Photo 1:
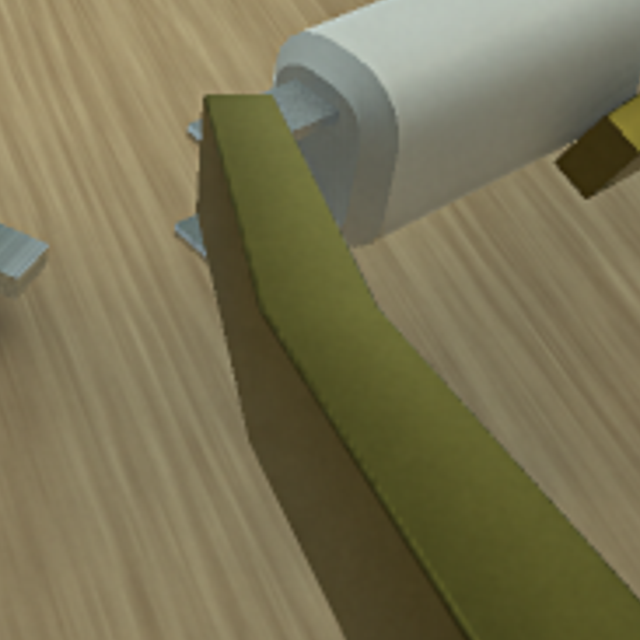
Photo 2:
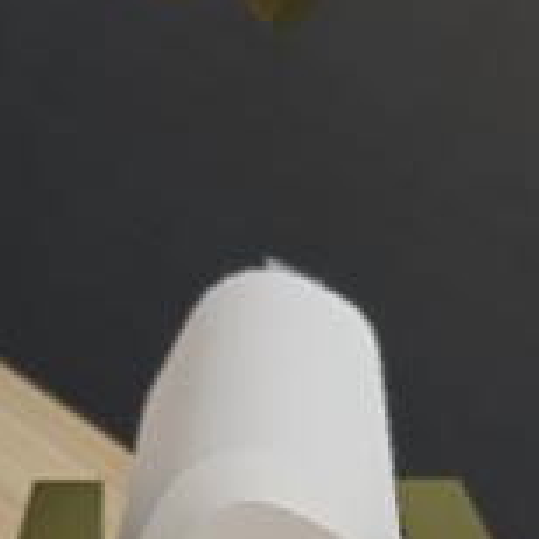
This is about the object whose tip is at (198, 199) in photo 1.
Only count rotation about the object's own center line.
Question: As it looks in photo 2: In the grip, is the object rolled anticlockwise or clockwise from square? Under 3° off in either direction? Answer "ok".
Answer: Clockwise
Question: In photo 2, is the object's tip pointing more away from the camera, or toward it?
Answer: Away
